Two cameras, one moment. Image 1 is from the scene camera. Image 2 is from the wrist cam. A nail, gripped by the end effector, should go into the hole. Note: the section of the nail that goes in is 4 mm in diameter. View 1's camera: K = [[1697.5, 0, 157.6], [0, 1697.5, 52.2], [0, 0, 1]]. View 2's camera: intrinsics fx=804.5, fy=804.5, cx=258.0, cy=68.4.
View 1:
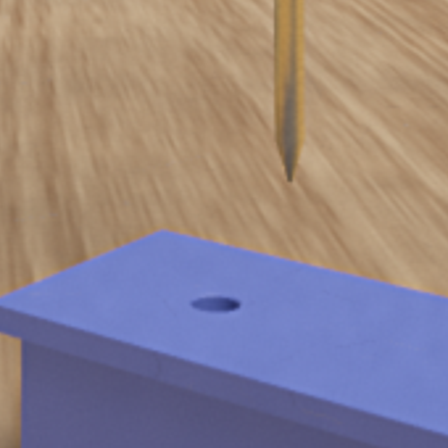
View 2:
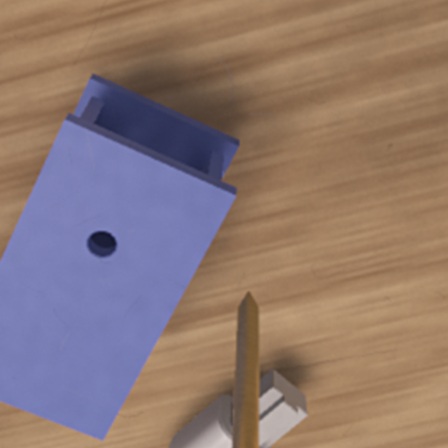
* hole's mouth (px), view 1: (216, 303)
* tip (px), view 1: (290, 181)
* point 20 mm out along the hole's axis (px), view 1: (220, 140)
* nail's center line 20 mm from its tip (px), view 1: (289, 35)
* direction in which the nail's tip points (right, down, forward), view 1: [0.02, 0.98, 0.20]
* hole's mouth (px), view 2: (101, 244)
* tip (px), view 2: (248, 292)
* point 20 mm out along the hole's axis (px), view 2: (80, 304)
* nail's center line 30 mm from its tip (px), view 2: (246, 397)
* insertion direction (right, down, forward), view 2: [0.00, -0.32, 0.95]
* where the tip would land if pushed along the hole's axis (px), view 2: (249, 271)
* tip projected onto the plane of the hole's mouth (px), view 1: (288, 232)

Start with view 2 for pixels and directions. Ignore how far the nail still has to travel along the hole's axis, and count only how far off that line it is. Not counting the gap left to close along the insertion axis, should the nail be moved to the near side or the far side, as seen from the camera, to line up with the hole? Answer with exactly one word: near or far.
near

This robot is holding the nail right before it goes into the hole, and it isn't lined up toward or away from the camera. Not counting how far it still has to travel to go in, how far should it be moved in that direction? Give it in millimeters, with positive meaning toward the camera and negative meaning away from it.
+0.6 mm

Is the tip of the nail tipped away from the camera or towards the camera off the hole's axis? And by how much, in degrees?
away, 2 degrees

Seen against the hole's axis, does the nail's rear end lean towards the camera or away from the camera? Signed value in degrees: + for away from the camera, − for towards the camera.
-2

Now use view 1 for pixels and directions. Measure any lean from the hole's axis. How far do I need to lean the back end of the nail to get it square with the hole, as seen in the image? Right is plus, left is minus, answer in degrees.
2°
